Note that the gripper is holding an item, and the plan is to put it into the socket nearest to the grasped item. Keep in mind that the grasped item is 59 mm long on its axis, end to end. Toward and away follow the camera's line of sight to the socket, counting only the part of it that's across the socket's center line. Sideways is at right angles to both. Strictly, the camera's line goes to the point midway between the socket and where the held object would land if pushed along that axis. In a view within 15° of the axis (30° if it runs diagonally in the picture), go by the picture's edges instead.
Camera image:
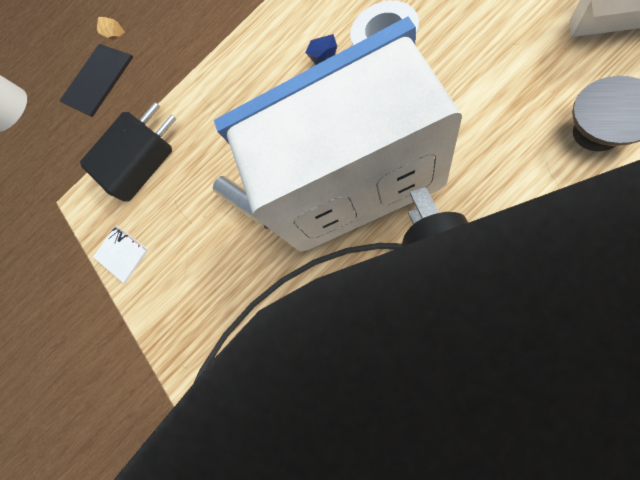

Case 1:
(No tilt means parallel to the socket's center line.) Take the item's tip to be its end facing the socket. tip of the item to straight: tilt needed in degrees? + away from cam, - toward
-15°

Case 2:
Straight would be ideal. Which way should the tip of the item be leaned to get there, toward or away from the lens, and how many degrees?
Toward the lens, 15°

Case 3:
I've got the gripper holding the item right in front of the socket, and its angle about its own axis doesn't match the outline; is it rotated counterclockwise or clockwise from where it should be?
It's rotated 10° clockwise from where it should be.

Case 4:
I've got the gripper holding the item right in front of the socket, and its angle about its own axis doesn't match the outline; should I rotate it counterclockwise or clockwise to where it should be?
Rotate it 10° counterclockwise.
